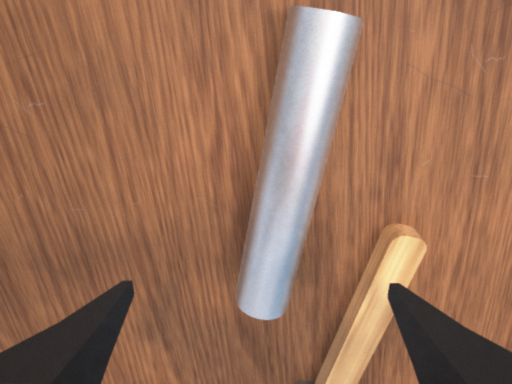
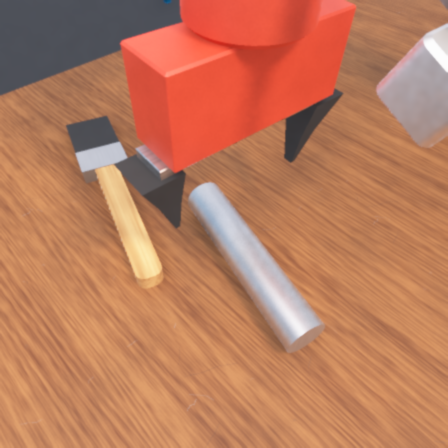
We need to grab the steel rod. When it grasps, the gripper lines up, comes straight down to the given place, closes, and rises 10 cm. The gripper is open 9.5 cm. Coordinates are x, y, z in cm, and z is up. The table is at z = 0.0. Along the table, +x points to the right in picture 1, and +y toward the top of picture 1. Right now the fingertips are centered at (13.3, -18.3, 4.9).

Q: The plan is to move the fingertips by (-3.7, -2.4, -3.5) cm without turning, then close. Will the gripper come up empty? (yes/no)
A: yes
